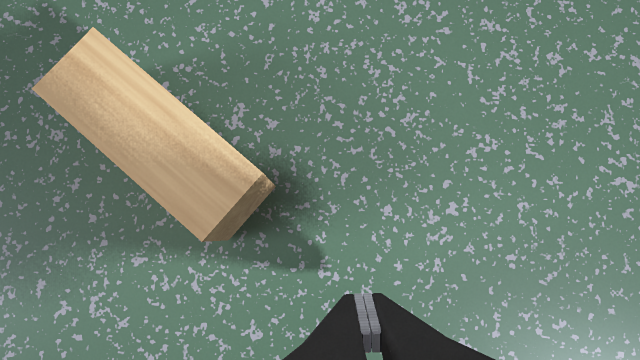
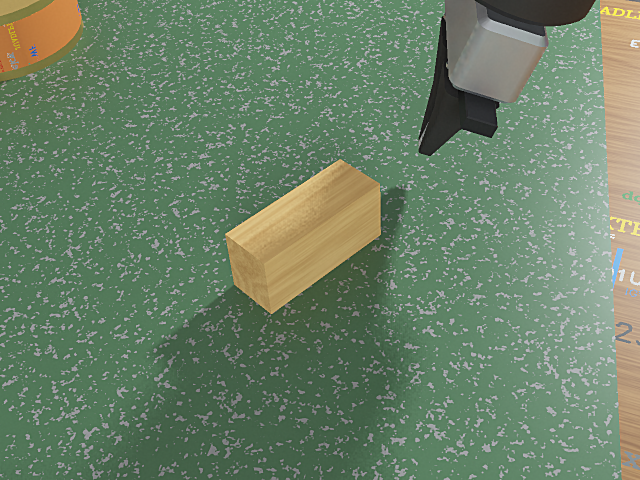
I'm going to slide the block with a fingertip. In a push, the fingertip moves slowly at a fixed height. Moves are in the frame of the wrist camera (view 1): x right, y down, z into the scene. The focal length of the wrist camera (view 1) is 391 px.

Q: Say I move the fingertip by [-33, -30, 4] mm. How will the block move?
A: It slides along with almost no turn.

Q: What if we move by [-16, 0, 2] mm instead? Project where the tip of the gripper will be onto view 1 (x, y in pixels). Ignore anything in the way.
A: [301, 298]

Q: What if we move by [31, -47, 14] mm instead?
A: [458, 132]

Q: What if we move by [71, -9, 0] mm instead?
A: [629, 267]

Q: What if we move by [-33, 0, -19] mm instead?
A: [219, 328]
